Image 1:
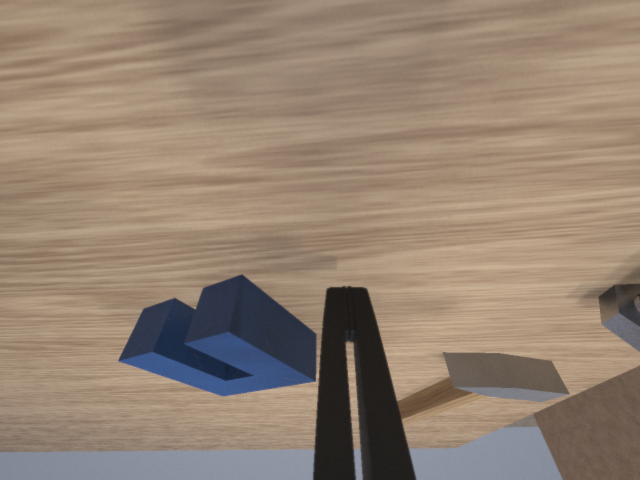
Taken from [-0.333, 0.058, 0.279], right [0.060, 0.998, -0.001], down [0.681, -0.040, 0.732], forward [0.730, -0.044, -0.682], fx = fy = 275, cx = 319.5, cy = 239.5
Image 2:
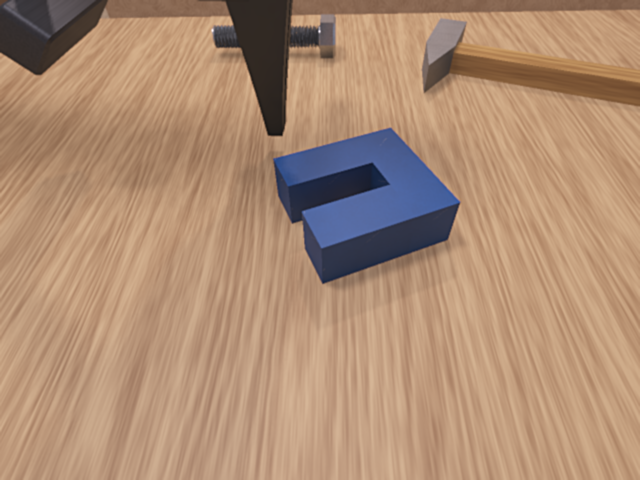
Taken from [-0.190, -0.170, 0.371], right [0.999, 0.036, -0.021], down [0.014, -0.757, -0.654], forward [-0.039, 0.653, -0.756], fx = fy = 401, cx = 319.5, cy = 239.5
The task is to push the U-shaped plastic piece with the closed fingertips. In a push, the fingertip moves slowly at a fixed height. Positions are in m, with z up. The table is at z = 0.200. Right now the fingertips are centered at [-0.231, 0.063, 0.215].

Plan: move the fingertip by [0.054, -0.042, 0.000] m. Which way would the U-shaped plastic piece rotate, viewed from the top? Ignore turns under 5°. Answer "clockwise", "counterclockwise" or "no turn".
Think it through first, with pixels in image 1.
The push goes from [345, 292] to [273, 344].
In image 1, it goes mostly left.
The center of mass is at [234, 347].
The push's line passes below the center of mass.
Pushing left, below the center of mass, turns it clockwise.
Answer: clockwise

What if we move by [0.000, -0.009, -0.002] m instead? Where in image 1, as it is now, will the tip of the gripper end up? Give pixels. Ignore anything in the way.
[325, 289]
